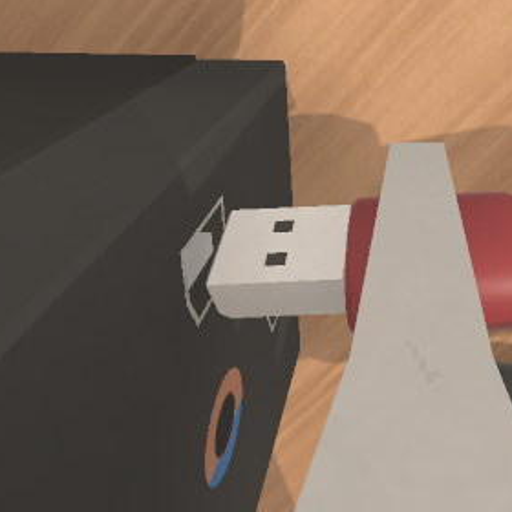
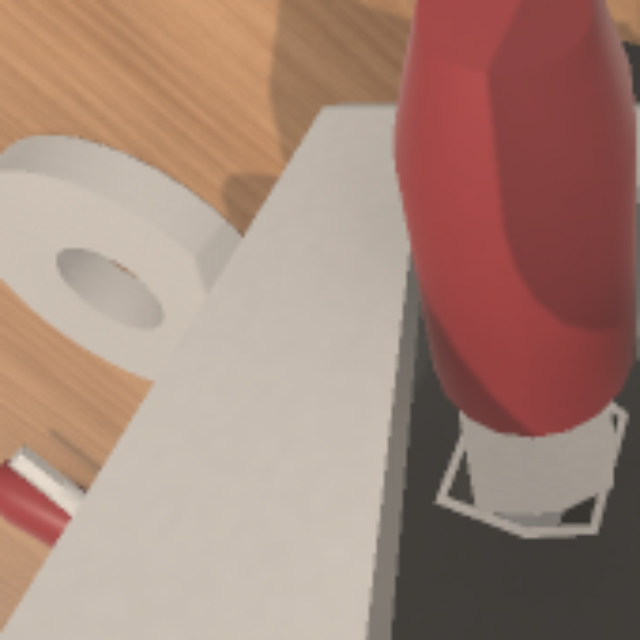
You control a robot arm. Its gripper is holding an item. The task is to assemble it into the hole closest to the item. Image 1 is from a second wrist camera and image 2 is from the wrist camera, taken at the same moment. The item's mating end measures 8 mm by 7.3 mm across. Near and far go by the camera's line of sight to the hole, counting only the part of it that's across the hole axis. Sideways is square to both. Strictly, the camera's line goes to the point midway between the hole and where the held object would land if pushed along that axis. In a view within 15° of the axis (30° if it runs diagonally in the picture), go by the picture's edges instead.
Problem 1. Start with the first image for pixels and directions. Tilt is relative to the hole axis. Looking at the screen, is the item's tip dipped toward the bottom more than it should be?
Yes

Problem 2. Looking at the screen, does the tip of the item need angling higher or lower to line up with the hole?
Higher

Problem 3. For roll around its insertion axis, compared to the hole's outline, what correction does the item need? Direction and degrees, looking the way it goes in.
Clockwise 19°

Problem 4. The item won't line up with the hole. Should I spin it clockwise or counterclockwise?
Spin it 19° clockwise.

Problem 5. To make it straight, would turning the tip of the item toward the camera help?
Yes

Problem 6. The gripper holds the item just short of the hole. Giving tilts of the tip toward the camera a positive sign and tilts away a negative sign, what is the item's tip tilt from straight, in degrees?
-2°

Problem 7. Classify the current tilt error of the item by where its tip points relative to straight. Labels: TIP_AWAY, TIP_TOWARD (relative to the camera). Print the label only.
TIP_AWAY

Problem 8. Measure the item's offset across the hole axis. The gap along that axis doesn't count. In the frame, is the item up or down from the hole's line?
It's down from the line in the frame.

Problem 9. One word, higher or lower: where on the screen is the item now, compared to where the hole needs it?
lower
